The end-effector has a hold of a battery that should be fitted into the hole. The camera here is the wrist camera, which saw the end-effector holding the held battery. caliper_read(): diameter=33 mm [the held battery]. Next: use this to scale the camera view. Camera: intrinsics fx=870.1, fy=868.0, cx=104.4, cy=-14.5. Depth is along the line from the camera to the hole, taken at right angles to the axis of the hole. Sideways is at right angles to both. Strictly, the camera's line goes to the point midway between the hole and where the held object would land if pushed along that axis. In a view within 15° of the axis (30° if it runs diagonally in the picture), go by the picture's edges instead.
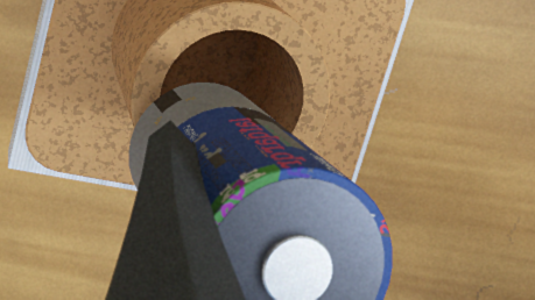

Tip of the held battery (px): (199, 152)
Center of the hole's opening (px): (232, 100)
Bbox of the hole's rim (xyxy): [159, 29, 303, 168]
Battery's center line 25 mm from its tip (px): (230, 190)
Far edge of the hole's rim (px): (264, 157)
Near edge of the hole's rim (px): (197, 40)
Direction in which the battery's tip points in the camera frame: [-0.14, -0.11, 0.98]
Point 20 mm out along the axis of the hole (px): (254, 133)
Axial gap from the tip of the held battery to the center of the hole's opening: 0.011 m
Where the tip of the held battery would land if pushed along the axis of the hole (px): (190, 134)
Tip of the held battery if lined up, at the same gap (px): (243, 117)

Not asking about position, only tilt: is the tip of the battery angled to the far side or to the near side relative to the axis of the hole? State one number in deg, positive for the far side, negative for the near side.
5

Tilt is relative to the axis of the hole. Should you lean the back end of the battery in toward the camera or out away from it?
away

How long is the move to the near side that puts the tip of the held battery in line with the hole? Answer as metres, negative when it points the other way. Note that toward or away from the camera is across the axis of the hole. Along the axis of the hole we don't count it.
0.002

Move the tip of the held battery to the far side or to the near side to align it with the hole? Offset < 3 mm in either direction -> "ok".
ok
